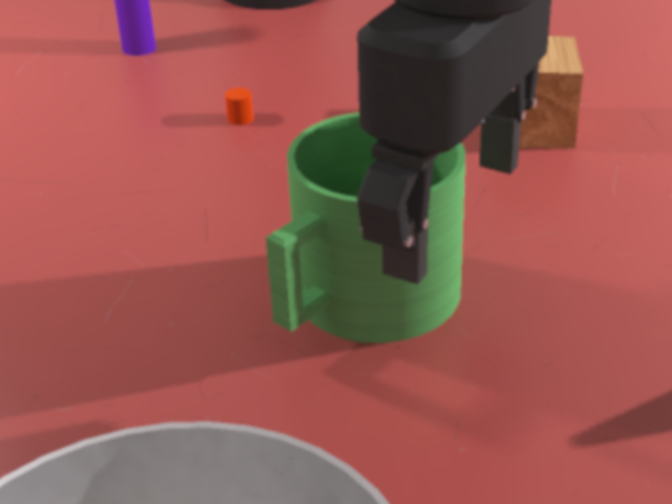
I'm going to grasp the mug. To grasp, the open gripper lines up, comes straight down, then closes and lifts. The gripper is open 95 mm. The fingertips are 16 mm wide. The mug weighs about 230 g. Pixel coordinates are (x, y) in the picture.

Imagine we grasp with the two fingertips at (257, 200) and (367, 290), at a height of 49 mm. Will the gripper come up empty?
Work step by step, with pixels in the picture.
Way in: clear.
The fingers overlap it by 34 mm from their tips.
Width at the pads: 38 mm
Once gripped, the pads press on it head-on.
Weight: about 230 g
Center of mass: (370, 241), 34 mm horizontally from the middle of where it's gripped
The pads can hold that.
Answer: No
